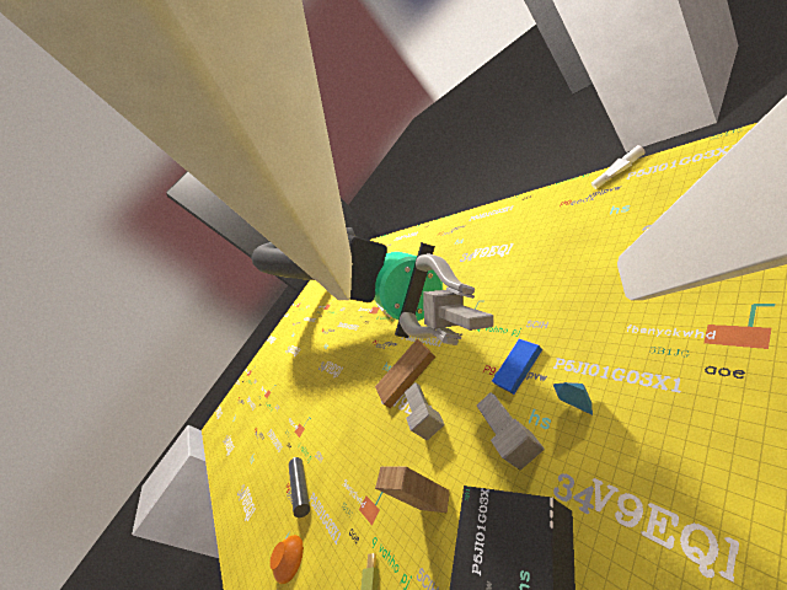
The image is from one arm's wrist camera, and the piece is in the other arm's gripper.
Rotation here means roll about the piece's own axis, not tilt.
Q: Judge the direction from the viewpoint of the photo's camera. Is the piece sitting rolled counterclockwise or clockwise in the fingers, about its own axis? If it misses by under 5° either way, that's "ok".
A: counterclockwise
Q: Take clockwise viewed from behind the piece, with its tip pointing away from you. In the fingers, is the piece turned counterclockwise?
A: no
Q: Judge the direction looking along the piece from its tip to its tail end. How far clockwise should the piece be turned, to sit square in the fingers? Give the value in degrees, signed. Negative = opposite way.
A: 17.8
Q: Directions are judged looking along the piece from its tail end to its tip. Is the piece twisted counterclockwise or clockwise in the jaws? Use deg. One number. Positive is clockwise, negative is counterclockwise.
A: 17.8
